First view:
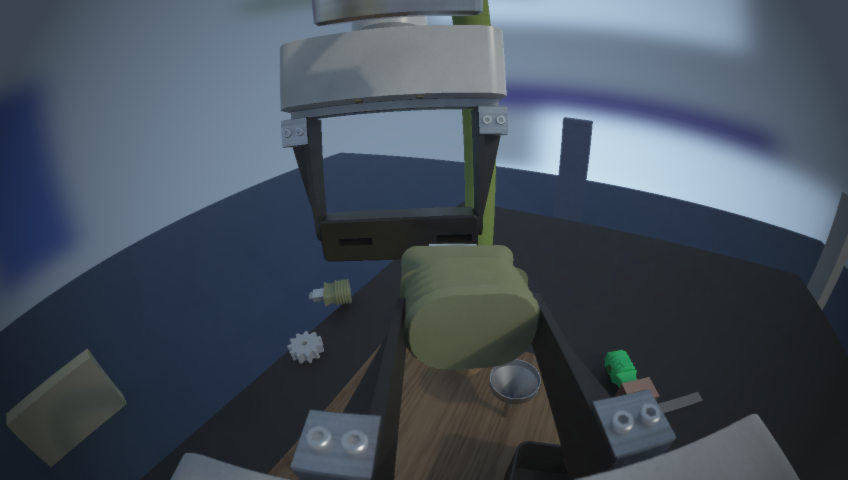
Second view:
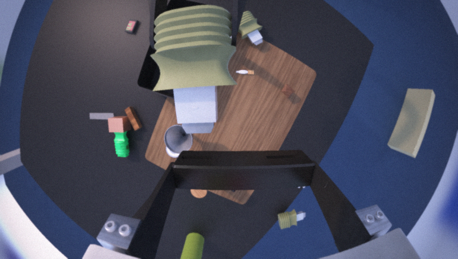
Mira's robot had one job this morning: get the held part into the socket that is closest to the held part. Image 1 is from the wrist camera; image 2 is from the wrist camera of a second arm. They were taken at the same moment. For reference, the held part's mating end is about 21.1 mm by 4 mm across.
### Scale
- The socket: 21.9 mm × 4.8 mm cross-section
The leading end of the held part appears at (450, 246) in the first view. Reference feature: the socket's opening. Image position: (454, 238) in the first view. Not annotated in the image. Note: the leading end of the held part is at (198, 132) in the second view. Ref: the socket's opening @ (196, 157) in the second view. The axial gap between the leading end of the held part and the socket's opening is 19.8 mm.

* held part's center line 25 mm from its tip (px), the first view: (456, 267)

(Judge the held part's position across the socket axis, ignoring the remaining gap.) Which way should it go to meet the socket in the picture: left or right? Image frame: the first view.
Right

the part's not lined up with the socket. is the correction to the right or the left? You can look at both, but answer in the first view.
to the right
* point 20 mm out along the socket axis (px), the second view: (194, 130)
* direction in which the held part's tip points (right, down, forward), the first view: [-0.04, -0.38, 0.92]
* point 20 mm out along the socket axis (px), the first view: (457, 252)
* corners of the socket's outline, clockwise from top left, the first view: (436, 235), (471, 234), (471, 241), (436, 242)

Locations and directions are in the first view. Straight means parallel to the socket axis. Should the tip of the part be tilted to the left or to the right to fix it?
The tip should be tilted to the right.

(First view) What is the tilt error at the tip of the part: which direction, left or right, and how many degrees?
Left, 2°

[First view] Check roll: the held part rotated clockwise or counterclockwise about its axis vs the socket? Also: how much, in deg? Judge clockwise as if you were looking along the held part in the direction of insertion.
3° clockwise
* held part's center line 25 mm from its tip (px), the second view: (195, 94)
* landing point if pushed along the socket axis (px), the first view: (448, 233)
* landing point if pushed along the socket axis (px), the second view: (200, 159)

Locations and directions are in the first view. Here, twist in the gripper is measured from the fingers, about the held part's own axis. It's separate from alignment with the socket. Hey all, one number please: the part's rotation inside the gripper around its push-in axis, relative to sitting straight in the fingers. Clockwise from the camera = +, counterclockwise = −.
3°

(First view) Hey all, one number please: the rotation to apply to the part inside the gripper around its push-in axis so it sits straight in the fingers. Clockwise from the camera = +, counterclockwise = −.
-3°

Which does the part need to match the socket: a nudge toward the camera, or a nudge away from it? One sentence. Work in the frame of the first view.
It needs a nudge away from the camera.
